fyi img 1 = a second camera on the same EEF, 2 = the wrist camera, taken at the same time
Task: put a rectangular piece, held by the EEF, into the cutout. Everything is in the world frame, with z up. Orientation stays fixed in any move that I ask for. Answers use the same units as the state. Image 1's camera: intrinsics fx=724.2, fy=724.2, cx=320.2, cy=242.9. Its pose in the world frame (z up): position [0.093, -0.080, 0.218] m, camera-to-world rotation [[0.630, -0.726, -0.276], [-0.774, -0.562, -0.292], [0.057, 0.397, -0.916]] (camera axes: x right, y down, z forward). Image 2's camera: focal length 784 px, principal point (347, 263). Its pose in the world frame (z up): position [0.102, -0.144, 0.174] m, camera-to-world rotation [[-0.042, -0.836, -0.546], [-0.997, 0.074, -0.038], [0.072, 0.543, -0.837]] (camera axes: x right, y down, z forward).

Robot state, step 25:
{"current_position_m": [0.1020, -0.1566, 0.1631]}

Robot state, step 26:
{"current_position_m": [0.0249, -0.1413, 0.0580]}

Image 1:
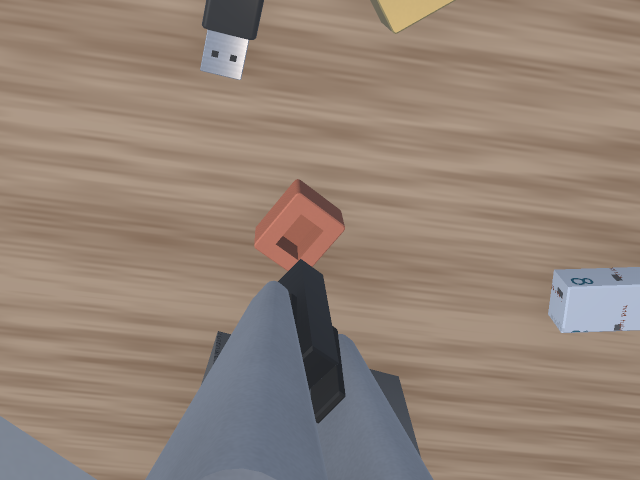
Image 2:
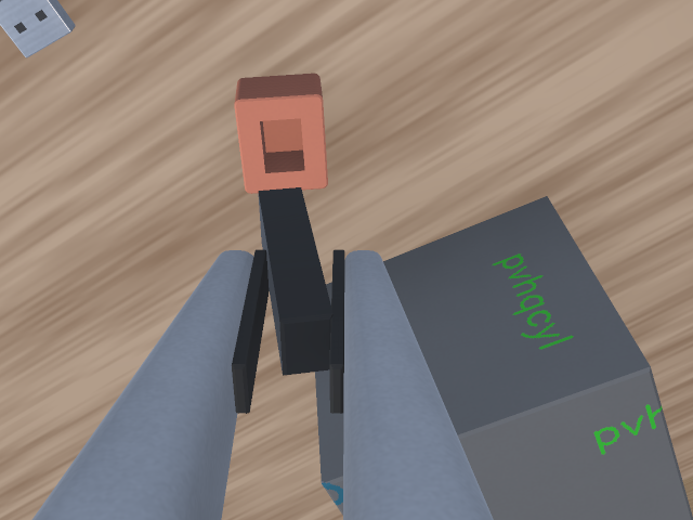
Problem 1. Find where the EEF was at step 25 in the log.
[0.1020, -0.1566, 0.1631]
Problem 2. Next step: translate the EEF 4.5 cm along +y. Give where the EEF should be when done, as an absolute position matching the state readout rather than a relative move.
[0.0249, -0.0963, 0.0580]
